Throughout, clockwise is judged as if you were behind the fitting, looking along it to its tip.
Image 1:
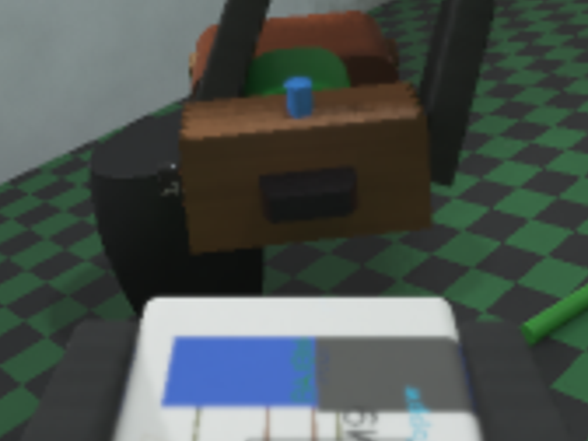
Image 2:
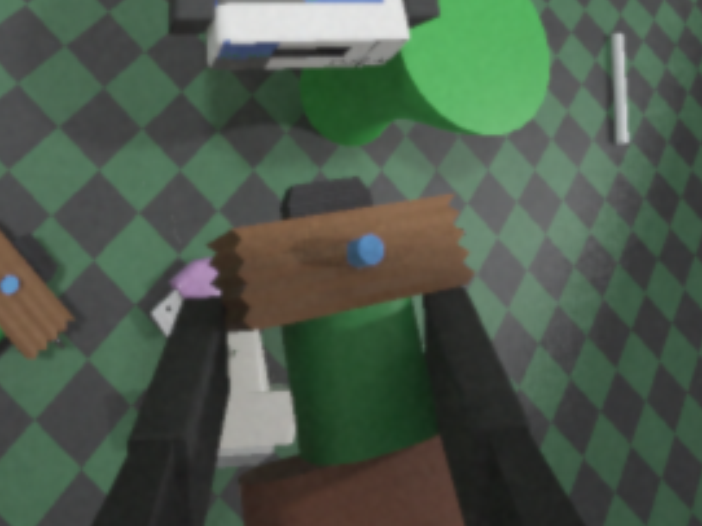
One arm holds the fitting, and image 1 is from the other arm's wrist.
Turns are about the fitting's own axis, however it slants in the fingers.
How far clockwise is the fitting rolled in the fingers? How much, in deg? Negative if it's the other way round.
20
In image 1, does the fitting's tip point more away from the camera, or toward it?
Toward
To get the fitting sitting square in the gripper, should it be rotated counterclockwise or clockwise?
Counterclockwise
